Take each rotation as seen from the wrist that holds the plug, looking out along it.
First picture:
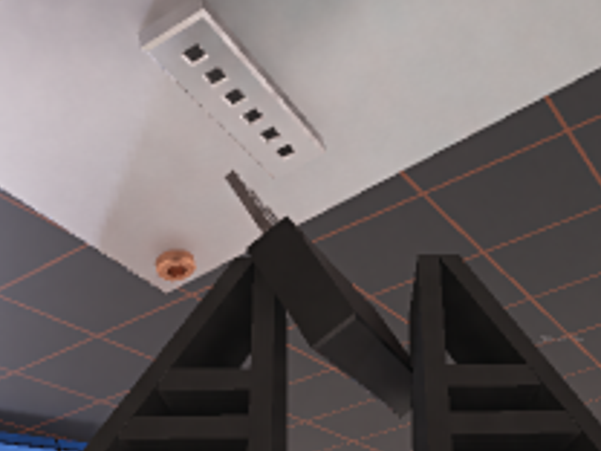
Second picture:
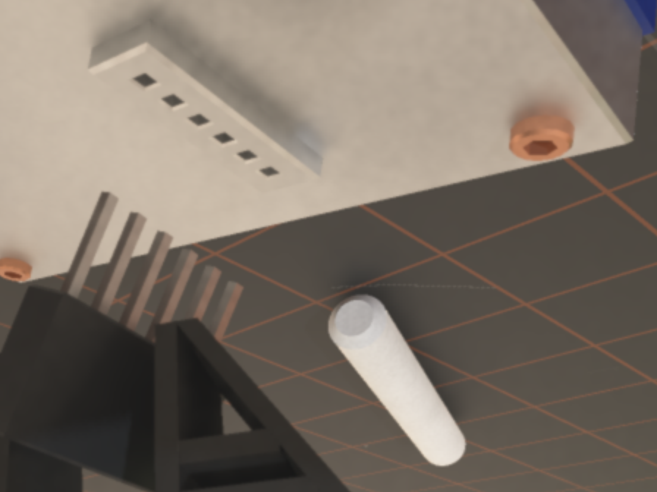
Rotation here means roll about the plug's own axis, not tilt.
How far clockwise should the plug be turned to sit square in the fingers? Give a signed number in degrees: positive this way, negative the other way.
24
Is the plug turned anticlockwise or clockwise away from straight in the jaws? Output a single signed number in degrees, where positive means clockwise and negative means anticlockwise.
-24
